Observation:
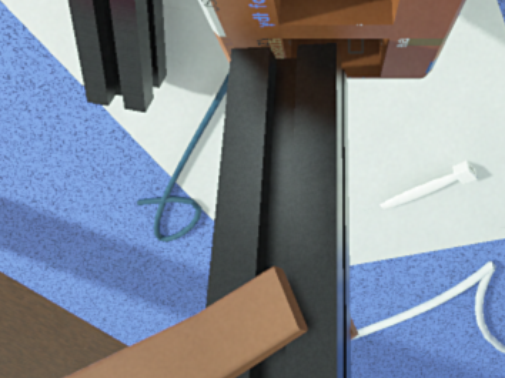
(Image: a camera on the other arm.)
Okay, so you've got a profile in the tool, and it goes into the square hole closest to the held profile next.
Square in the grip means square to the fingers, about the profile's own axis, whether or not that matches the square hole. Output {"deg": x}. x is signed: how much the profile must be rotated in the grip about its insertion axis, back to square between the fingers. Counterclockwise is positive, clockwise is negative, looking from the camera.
{"deg": 11}
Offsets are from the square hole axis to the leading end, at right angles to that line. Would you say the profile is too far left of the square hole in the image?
Yes
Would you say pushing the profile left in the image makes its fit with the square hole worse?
Yes
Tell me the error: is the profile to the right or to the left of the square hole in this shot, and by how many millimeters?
To the left, 12.9 millimeters
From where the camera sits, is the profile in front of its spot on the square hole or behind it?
in front
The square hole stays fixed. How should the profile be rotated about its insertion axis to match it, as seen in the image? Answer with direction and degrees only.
clockwise 7 degrees
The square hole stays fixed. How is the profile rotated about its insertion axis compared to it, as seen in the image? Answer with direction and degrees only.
counterclockwise 7 degrees
